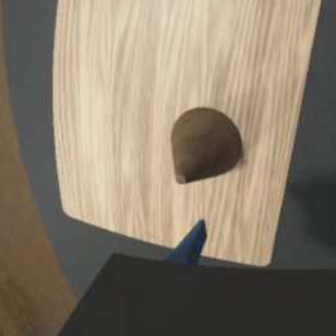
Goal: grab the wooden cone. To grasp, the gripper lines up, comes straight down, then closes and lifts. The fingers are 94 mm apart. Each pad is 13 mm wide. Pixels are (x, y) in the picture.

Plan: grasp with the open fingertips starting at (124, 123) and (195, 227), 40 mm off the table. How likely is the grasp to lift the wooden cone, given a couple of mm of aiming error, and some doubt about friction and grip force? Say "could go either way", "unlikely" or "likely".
unlikely
